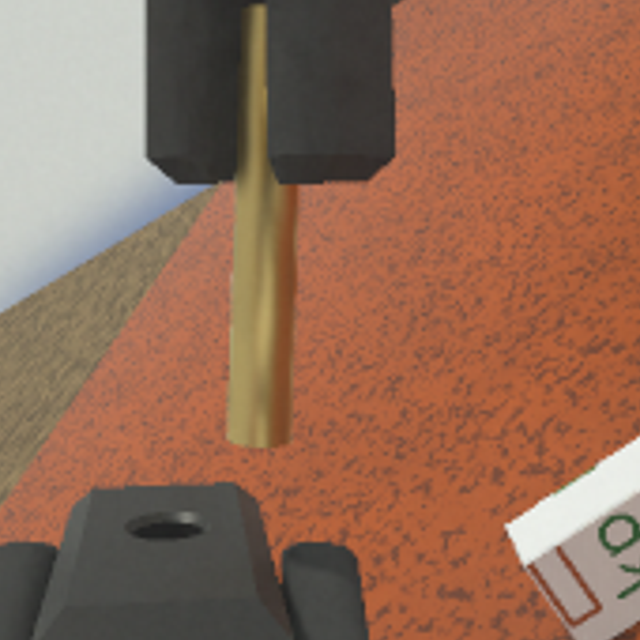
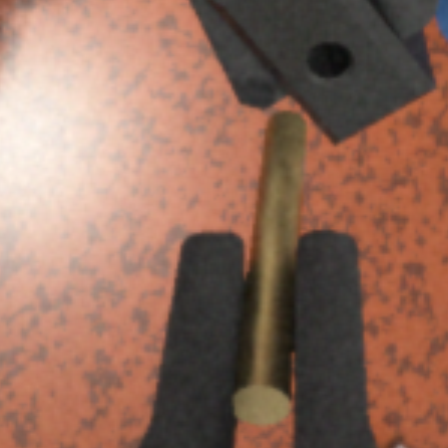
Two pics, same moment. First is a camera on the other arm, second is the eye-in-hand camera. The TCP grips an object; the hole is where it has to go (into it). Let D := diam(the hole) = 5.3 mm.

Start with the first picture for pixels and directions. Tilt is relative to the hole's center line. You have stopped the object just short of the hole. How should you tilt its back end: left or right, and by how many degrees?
Left, 4°
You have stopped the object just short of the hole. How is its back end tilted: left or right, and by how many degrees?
Right, 4°
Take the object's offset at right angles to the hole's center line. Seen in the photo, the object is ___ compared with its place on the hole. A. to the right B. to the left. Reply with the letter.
A
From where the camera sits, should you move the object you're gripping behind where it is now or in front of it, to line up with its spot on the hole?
In front
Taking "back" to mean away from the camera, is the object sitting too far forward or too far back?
too far back
